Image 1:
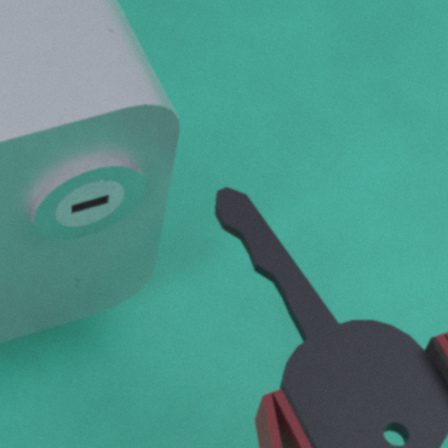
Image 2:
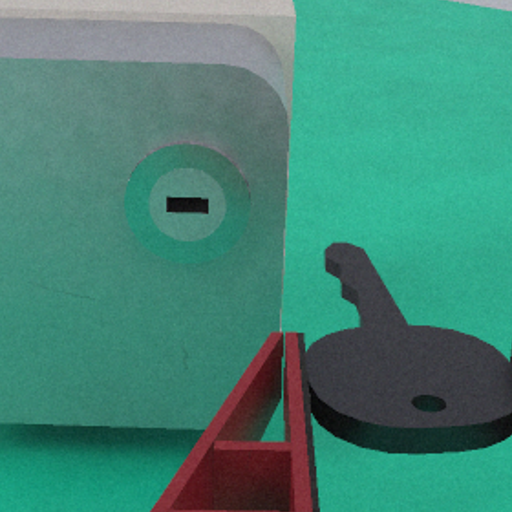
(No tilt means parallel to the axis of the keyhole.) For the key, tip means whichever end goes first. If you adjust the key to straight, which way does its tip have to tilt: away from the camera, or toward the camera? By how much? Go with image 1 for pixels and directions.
Away from the camera, 2 degrees
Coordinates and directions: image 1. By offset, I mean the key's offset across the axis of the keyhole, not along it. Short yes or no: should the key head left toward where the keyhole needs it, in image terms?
Yes
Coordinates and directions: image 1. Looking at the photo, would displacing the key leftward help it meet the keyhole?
Yes
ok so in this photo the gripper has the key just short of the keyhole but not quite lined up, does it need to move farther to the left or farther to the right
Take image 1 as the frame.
farther to the left
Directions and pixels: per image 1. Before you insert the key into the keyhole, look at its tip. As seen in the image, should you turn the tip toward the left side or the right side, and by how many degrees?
The right side, 7 degrees
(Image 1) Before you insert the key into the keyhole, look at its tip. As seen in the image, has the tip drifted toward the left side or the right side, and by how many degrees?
The left side, 7 degrees
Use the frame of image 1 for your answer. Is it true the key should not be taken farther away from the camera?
Yes
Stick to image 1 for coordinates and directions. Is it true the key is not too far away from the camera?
No
